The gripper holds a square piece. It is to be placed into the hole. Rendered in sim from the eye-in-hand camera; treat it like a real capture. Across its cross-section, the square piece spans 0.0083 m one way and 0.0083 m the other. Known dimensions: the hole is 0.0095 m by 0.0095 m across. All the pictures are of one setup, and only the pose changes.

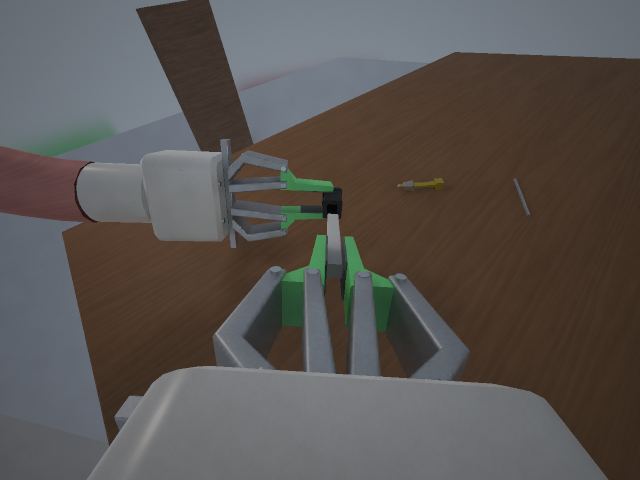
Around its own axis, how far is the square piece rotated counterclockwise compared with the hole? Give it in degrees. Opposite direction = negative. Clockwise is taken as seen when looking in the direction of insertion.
0
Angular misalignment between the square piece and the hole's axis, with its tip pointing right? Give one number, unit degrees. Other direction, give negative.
0
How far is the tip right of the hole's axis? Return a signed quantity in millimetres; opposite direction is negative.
0.0
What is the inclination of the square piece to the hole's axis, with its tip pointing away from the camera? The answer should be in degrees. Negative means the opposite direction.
0
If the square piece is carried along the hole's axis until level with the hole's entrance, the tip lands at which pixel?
(332, 209)

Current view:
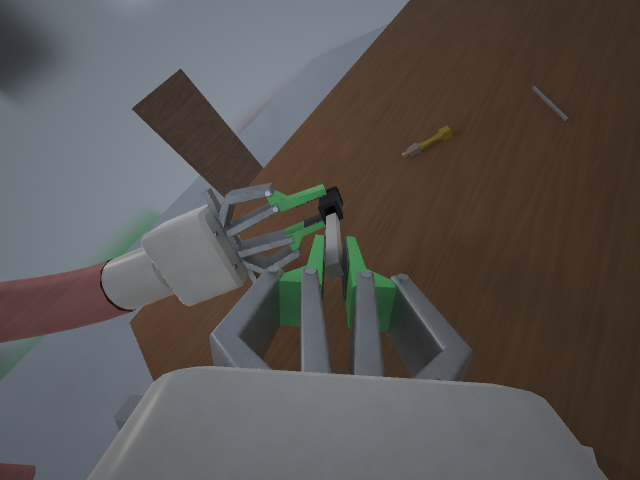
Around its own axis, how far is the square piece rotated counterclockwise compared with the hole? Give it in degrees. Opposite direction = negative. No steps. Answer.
+1
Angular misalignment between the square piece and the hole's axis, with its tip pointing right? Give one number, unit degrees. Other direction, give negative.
0
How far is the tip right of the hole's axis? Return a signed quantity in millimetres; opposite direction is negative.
+1.4
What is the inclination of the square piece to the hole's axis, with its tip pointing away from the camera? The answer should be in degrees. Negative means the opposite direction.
0
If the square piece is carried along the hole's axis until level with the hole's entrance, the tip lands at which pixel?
(332, 216)

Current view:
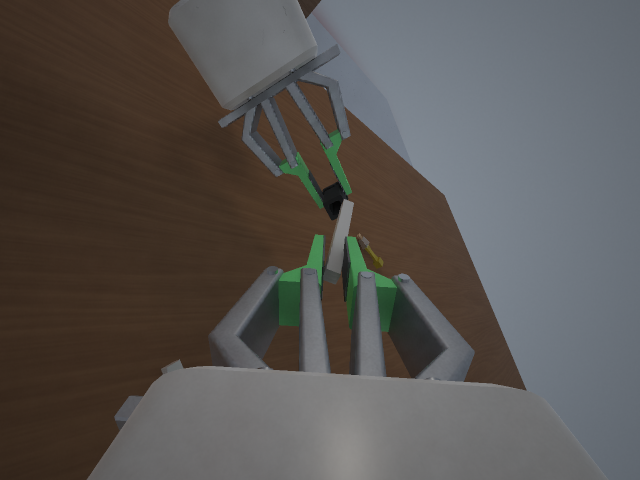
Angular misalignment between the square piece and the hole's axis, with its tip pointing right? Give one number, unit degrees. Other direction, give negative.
+11
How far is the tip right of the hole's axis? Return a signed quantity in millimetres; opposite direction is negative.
+8.8
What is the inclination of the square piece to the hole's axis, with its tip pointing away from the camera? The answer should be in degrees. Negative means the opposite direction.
-10
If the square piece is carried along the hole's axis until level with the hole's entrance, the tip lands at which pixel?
(346, 202)

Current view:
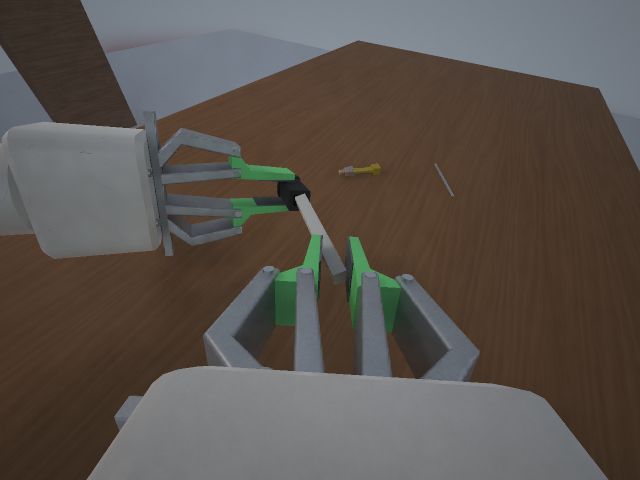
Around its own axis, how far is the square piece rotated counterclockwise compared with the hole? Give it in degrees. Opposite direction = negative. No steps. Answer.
+22
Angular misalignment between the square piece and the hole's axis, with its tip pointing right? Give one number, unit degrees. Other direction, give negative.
-1
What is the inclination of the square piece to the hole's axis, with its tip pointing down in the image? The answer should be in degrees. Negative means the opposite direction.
-12
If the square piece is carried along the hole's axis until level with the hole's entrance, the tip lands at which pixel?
(299, 197)

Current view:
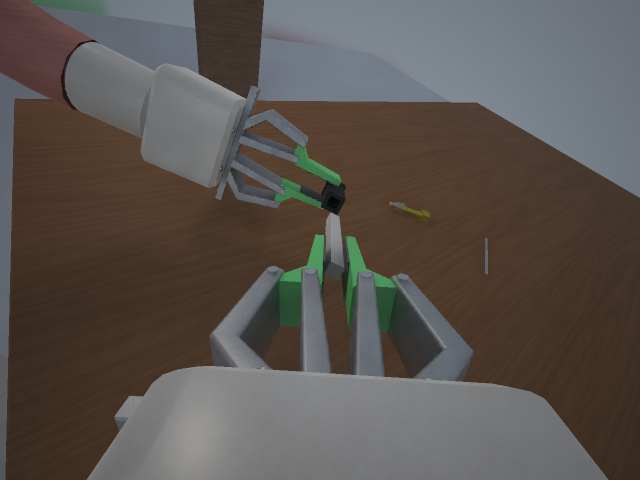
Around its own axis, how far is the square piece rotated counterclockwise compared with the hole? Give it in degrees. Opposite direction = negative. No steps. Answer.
-2
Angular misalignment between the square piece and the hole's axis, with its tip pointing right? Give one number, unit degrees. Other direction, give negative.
-1
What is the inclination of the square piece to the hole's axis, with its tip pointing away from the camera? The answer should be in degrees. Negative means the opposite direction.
+2
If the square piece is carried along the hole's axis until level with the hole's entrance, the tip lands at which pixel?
(333, 208)

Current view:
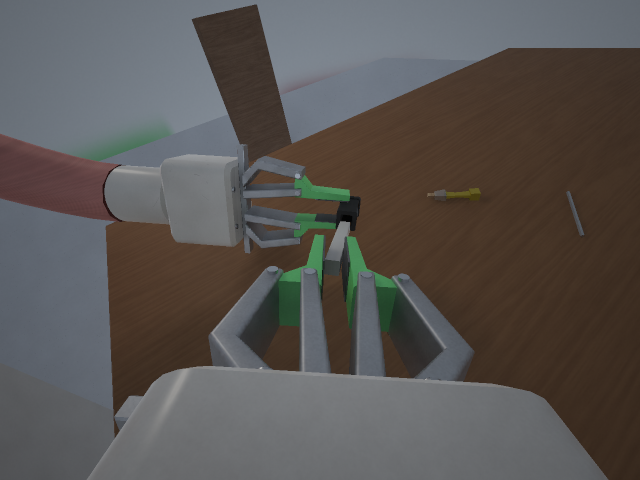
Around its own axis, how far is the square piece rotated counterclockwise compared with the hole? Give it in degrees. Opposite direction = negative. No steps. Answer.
0
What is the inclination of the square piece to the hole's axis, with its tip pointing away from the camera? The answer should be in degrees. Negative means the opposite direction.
+5
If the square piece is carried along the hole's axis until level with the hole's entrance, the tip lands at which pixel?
(345, 223)
